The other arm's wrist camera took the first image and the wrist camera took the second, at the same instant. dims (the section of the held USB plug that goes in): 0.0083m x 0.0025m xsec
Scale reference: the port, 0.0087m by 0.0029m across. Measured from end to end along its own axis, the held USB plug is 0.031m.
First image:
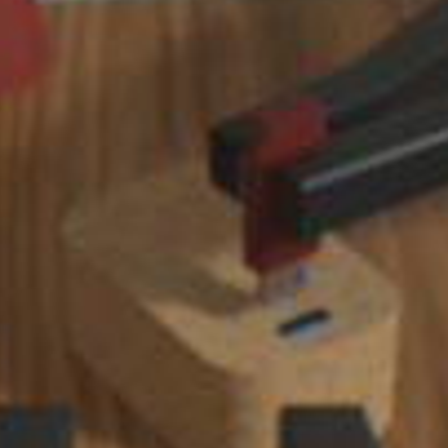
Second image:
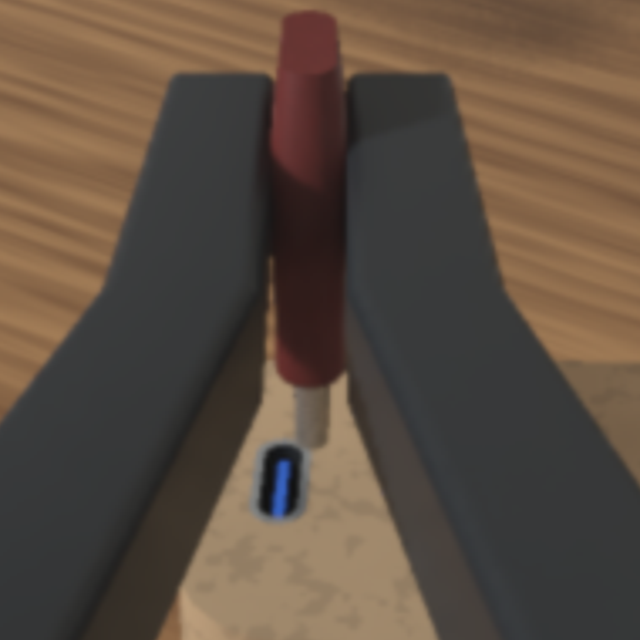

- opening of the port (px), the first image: [303, 322]
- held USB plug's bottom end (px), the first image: [282, 295]
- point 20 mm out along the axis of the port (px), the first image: [306, 206]
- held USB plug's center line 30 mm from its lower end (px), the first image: [286, 113]
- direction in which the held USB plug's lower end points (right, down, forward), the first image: [0.01, 0.73, 0.68]
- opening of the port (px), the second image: [280, 480]
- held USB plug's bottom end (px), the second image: [312, 417]
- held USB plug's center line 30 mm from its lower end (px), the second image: [308, 52]
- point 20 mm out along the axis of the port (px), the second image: [276, 251]
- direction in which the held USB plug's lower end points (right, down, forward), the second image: [0.00, 0.87, 0.50]
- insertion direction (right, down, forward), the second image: [0.00, 0.87, 0.50]
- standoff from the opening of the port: 4.3 mm
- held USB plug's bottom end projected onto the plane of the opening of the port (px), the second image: [313, 464]
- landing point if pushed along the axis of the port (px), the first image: [282, 319]
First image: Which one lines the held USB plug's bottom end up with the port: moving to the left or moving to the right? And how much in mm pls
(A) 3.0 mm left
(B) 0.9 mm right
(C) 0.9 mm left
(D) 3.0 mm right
D
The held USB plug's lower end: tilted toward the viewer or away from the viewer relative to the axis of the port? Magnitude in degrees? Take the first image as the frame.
0°
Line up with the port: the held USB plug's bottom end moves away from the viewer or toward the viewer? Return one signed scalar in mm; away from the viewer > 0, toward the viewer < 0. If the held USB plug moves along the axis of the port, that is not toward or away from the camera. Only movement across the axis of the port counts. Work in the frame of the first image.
-0.5
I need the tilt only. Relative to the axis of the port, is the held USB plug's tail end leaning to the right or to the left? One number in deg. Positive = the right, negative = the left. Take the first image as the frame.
0
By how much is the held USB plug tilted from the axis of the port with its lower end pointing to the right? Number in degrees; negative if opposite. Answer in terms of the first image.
0
